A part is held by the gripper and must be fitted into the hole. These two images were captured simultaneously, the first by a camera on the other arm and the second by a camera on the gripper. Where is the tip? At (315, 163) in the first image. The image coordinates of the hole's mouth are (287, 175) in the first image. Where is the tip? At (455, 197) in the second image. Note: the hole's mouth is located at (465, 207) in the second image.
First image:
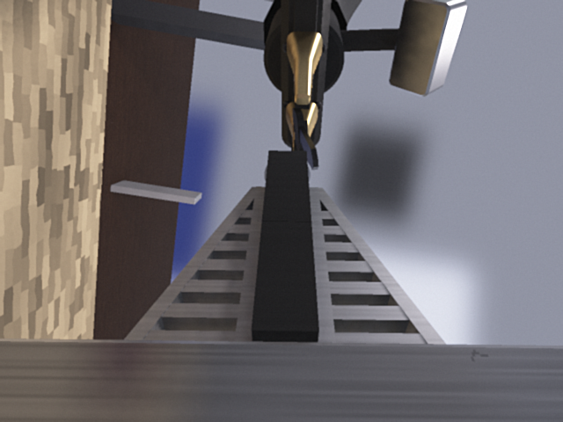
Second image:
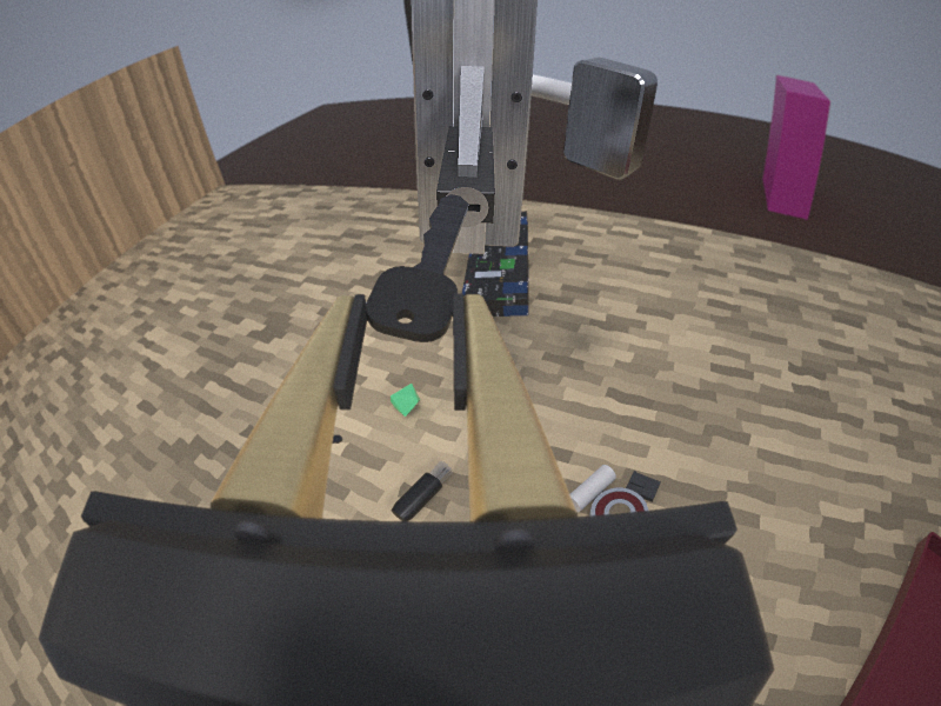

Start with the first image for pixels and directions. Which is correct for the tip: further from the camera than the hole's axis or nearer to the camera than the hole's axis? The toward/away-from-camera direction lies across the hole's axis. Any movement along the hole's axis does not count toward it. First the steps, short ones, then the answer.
The first image: tip at (315, 163), hole at (287, 175)
The second image: tip at (455, 197), hole at (465, 207)
Let g be the gap along the axis, d the offset away from the first image's camera, and s the offset to the right in the first image
s ≈ 9.8 mm
In the first image it looks 4.5 mm out along the axis: 0.53 g - 0.84 d + 0.06 s = 4.5
In the second image it looks -3.1 mm across the axis (right is positive): -1.0 d + 0.03 s = -3.1
Solving: g = 12.8 mm, d = 3.4 mm
Final answer: Further

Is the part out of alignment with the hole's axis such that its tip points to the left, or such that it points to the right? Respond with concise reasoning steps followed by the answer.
Tip at (315, 163)
50 mm back along its center line: (297, 126)
If it were straight, that would be at (309, 108)
The difference has a component of 13.4 px to the left
At about 2.15 px/mm, that's 13.4 / 2.15 = 6.2 mm
Its back end leans asin(6.2 / 50) = 7° that way, so its tip points to the right
Final answer: Right

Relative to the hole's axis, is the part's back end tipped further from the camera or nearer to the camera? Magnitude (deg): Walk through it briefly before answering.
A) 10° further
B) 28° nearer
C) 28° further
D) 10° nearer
Tip at (315, 163)
50 mm back along its center line: (297, 126)
If it were straight, that would be at (309, 108)
The difference has a component of 17.0 px further from the camera
At about 2.03 px/mm, that's 17.0 / 2.03 = 8.4 mm
Its back end leans asin(8.4 / 50) = 10° that way, so its tip points nearer to the camera
Final answer: A

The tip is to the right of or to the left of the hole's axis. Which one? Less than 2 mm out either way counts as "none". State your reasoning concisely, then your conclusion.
Tip at (315, 163), hole at (287, 175)
Gap along the axis ≈ 12.6 mm
Pushed straight in, it lands at (317, 183)
Its miss has a component of 30.0 px to the right
Scale that way ≈ 3.08 px/mm
Offset = 30.0 / 3.08 = 9.7 mm
Final answer: Right
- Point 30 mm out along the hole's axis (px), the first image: (287, 134)
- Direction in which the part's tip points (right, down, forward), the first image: [0.11, 0.46, -0.88]
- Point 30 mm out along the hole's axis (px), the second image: (461, 259)
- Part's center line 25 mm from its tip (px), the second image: (433, 251)
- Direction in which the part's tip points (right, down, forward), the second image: [0.22, -0.75, 0.62]
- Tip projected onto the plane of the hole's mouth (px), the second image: (457, 179)

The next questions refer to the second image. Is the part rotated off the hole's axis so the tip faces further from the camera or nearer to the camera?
Nearer

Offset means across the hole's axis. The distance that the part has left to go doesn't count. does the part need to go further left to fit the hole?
no

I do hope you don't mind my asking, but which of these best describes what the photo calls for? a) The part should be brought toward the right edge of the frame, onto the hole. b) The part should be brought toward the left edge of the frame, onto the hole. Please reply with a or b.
a
